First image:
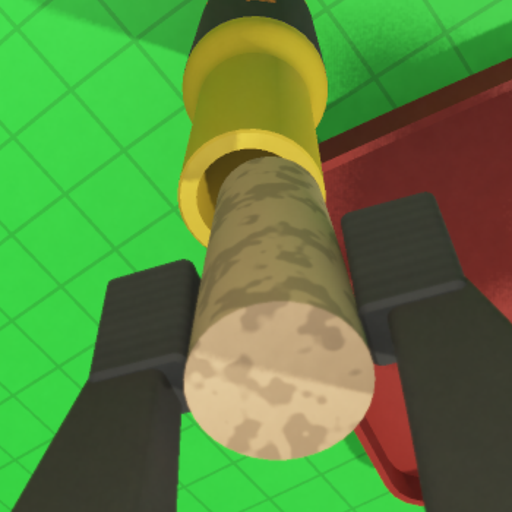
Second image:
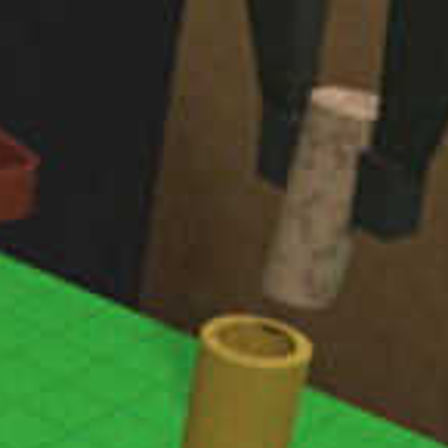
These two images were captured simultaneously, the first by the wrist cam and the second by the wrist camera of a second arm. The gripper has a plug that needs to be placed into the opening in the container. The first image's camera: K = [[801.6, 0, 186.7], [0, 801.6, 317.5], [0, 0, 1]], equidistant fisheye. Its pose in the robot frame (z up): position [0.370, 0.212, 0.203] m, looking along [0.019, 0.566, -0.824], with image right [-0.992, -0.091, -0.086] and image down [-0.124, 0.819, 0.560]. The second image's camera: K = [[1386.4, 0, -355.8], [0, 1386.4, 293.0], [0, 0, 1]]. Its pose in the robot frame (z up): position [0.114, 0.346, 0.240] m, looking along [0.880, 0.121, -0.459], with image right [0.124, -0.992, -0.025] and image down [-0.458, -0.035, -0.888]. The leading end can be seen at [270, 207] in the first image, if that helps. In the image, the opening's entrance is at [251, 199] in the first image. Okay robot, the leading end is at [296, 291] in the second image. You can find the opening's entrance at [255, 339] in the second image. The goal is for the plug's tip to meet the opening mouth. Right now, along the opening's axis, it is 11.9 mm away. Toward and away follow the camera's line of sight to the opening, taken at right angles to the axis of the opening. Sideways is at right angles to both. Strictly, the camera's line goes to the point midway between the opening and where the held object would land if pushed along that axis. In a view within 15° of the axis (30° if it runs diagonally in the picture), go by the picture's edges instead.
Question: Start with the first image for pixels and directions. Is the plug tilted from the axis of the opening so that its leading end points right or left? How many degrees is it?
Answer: 1 degree left

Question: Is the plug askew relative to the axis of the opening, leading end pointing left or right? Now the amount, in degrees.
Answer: 1 degree left

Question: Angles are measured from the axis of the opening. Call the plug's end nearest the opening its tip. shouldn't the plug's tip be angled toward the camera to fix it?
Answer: yes

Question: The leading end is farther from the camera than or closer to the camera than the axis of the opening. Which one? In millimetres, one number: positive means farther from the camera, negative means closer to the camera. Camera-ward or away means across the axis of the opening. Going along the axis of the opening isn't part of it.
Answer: -5

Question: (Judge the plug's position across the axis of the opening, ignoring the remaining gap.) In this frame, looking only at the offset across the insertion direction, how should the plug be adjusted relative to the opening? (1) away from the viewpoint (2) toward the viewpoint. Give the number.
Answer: 1

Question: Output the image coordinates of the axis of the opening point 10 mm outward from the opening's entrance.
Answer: [250, 233]

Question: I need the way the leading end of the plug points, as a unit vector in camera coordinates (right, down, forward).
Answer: [0.07, -0.49, 0.87]

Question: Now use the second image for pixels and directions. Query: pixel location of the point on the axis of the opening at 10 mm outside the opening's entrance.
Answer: [265, 294]

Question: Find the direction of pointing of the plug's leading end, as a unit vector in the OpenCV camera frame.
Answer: [-0.06, 0.88, 0.47]

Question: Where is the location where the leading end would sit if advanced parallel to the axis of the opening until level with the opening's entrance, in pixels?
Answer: [284, 345]

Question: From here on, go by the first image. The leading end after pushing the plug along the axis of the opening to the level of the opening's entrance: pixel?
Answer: [269, 168]
